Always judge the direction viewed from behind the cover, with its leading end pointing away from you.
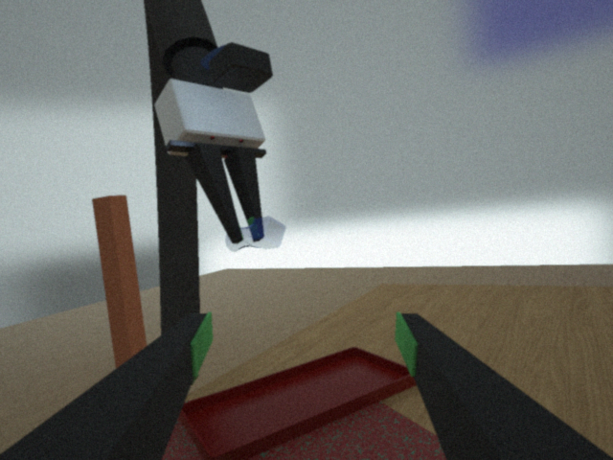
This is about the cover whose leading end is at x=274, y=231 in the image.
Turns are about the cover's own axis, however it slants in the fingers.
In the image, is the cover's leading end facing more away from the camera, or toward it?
Toward
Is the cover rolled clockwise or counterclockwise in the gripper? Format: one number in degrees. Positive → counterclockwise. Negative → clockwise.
28
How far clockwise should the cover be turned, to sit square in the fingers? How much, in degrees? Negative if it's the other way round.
28
